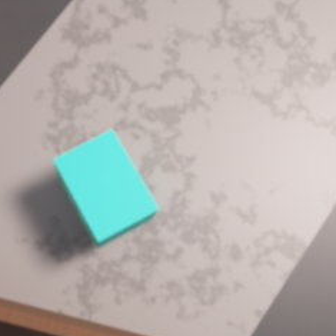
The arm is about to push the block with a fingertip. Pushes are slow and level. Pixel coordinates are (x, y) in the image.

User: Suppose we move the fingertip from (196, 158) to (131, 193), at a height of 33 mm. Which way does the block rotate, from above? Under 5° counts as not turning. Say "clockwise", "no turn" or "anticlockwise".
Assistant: clockwise
